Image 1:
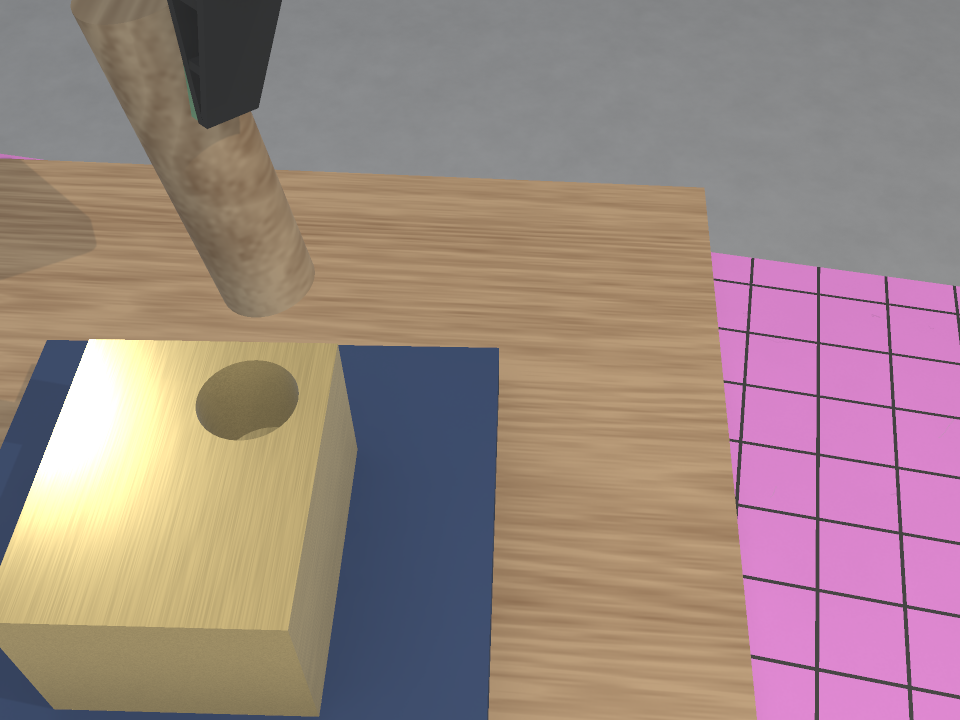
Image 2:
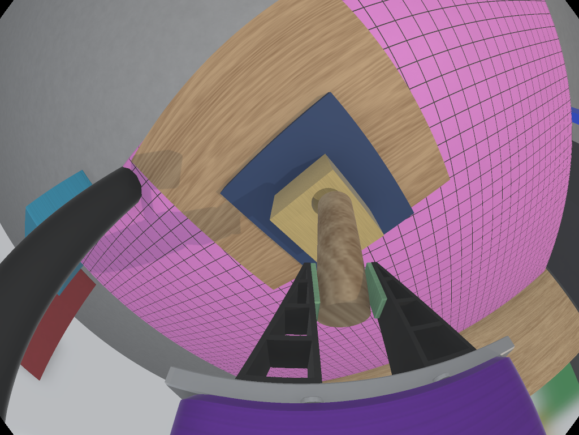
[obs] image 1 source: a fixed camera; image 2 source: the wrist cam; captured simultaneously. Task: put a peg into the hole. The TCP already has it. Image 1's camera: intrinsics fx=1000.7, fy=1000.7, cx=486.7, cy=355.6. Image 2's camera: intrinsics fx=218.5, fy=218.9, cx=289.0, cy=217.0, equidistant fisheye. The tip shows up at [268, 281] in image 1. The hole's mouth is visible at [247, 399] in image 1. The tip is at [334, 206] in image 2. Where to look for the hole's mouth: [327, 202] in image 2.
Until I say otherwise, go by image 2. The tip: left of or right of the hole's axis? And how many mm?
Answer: Right, 4.6 mm
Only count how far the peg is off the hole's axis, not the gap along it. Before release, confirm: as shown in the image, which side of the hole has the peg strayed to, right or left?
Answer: Right
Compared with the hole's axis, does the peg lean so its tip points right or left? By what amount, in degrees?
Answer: Right, 7°
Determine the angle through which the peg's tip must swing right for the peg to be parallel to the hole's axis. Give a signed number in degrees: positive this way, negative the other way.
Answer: -7
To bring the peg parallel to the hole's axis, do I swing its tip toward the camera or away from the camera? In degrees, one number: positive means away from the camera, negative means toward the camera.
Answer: 5
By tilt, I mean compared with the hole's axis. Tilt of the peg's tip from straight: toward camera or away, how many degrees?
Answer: Toward, 5°
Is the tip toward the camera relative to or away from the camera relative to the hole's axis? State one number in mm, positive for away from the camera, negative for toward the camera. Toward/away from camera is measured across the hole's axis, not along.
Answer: -13.5
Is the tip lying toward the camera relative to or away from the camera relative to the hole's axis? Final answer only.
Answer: Toward
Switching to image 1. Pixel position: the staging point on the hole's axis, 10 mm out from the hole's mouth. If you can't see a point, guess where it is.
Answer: [239, 374]
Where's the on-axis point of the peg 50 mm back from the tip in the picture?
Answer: [191, 114]
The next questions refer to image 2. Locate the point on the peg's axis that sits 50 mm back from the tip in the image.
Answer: [340, 264]
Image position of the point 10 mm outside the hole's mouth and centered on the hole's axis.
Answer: [329, 208]
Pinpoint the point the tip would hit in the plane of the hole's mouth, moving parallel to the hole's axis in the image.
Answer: [328, 186]
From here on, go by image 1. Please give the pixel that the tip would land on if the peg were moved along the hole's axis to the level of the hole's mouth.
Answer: [290, 368]
